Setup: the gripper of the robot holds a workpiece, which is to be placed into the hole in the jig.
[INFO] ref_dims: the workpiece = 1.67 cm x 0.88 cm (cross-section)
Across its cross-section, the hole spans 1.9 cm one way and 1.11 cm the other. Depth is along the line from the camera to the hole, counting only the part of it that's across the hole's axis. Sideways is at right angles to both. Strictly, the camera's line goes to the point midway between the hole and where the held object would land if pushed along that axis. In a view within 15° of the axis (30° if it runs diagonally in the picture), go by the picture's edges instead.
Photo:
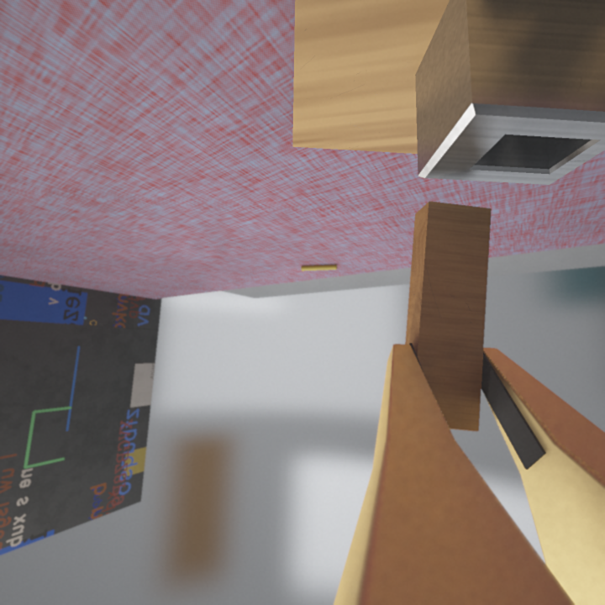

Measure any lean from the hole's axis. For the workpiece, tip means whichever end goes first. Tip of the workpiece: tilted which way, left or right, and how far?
5.6° to the right
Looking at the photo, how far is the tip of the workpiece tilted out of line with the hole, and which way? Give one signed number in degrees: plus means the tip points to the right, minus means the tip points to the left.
5.6°
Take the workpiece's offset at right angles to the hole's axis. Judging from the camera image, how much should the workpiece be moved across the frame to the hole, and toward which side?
17.2 mm toward the right
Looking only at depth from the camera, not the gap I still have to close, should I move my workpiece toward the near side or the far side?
Toward the near side.
